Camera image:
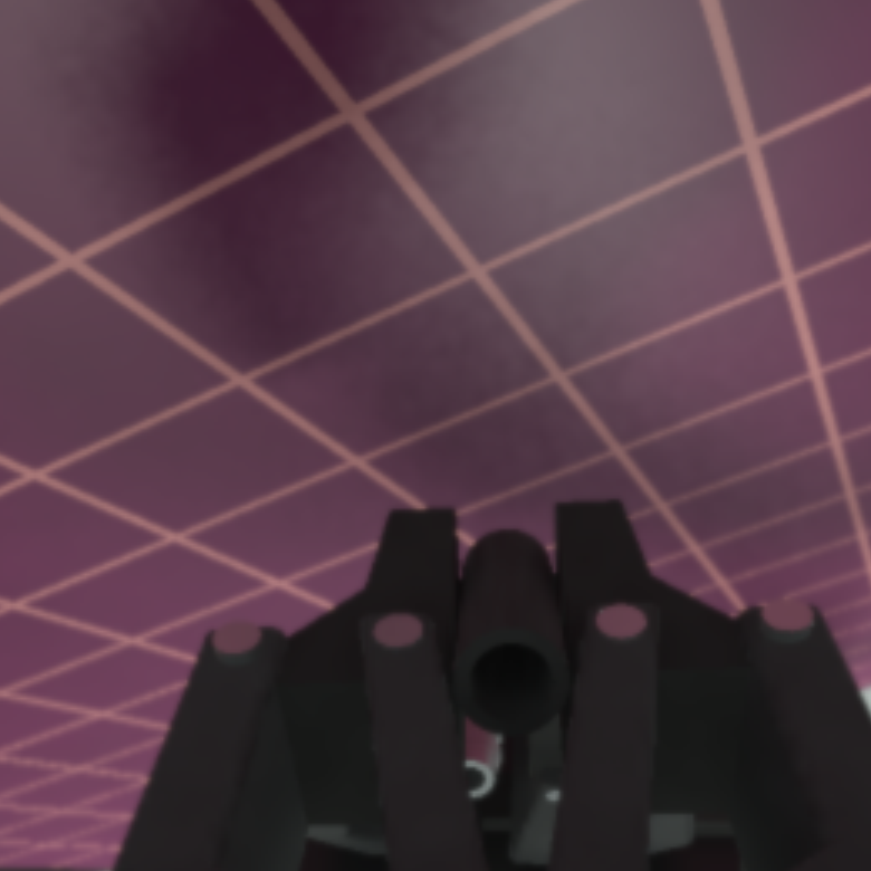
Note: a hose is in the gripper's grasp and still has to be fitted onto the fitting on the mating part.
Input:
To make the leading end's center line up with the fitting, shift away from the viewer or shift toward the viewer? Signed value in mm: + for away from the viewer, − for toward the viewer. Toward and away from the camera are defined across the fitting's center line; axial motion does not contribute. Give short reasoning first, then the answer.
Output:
Leading end at [507, 572], fitting at [471, 778]
Gap along the axis ≈ 1.0 mm
Pushed straight on, it lands at [507, 569]
Its miss has a component of 211.7 px toward the viewer
Scale that way ≈ 7.11 px/mm
Offset = 211.7 / 7.11 = 29.8 mm
Answer: 29.8
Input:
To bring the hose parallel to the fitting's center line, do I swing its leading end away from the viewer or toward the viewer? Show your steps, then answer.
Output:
If it were straight, the hose would be seen about 25° from end-on
It's seen about 16° from end-on
Its tail end leans 25 - 16 = 9° toward the viewer, so its leading end points away from the viewer
Answer: toward
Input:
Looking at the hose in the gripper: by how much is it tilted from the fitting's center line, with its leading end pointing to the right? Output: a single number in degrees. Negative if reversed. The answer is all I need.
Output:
-2
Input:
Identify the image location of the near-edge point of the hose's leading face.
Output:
[512, 528]
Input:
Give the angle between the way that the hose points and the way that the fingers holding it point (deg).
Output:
23
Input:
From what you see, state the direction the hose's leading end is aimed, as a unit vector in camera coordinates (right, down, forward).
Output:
[0.03, -0.42, 0.91]
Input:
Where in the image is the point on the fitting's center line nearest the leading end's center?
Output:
[471, 783]
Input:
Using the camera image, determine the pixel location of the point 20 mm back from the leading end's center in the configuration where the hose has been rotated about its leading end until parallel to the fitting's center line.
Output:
[498, 656]
